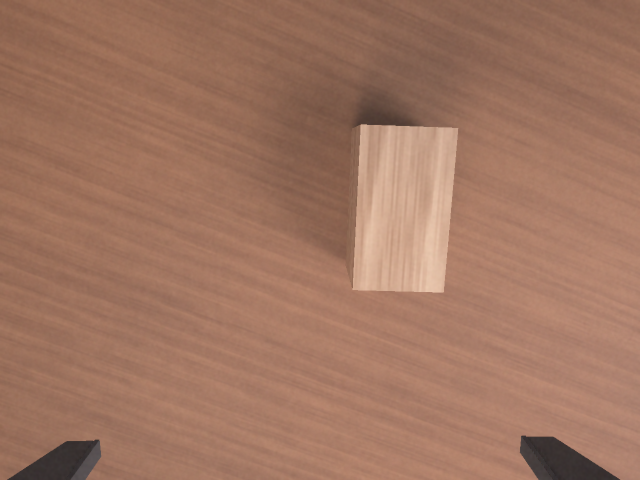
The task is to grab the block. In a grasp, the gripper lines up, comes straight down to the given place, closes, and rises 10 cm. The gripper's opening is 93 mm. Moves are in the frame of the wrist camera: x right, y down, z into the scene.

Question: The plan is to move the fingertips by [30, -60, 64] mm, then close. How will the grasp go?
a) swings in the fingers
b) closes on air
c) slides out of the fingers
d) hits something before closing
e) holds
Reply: e

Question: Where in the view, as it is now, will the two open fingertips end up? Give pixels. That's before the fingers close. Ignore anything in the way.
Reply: [269, 199] and [527, 199]

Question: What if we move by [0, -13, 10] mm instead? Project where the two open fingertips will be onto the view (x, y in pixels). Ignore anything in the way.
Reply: [121, 376] and [501, 373]

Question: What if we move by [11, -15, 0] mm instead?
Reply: [152, 378] and [570, 375]
